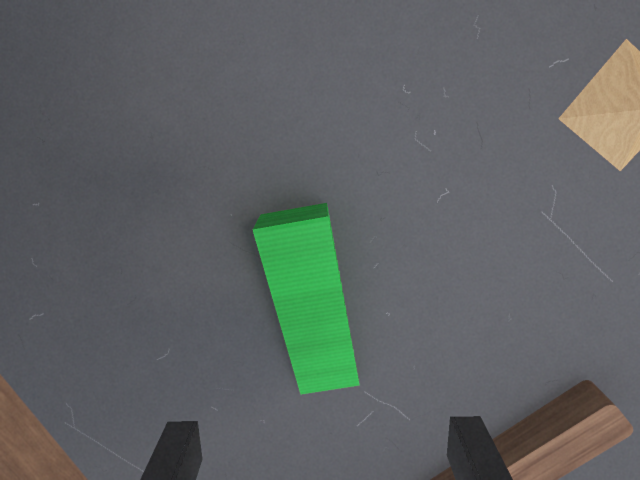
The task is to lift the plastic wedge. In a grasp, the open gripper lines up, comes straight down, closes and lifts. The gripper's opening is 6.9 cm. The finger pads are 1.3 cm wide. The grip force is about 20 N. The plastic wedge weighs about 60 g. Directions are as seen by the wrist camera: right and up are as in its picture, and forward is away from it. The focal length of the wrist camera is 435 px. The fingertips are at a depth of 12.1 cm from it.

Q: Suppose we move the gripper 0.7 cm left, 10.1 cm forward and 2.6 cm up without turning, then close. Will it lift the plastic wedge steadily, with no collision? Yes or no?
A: No
